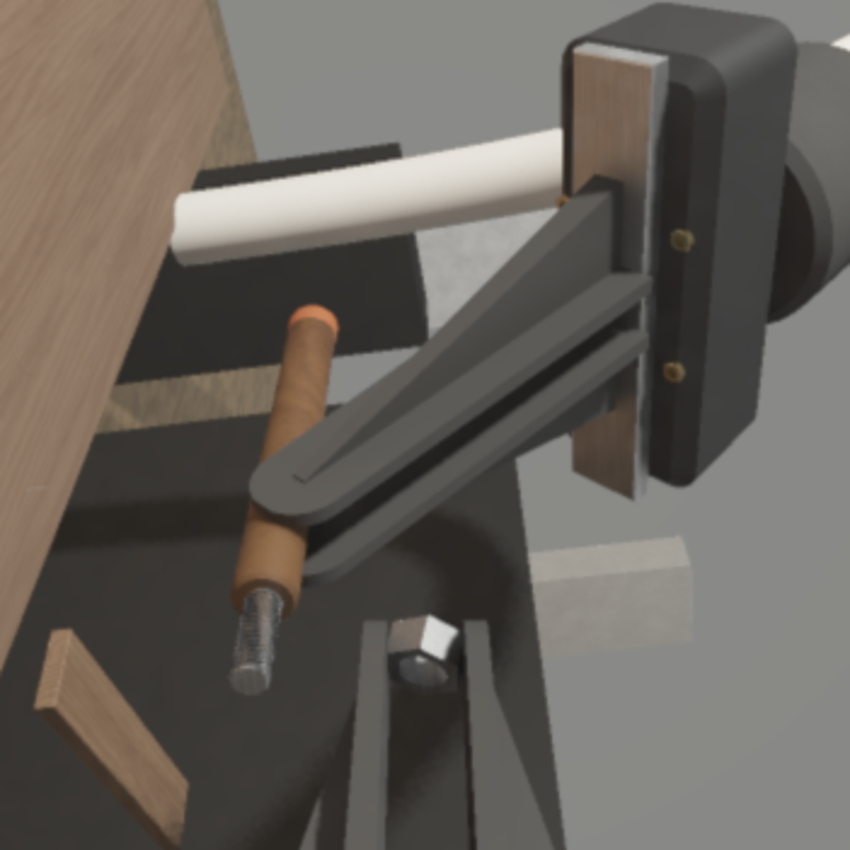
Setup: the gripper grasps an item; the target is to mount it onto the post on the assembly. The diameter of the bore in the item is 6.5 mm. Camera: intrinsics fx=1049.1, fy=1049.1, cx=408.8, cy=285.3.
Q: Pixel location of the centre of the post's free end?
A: (249, 681)
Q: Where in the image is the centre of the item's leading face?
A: (429, 638)
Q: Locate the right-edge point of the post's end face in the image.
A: (269, 683)
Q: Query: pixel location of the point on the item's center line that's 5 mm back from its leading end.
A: (421, 671)
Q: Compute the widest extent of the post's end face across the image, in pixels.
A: 40 px
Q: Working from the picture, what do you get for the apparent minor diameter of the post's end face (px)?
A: 28 px
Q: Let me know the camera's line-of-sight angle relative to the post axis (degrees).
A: 49°
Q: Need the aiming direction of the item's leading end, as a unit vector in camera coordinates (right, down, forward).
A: [0.22, -0.61, 0.76]
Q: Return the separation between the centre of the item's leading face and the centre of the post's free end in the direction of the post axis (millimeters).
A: 4.8 mm
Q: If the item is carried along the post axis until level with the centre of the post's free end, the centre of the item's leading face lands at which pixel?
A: (429, 611)
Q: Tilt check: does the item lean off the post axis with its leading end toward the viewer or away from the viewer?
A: Toward
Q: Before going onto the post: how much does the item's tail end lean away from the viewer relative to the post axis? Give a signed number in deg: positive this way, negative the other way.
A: 12
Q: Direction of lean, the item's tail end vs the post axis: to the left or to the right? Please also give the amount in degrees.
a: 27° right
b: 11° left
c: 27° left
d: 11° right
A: b
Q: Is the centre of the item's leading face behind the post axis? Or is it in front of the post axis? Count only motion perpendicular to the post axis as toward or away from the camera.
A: In front
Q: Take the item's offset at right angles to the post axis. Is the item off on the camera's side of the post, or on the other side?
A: the camera's side
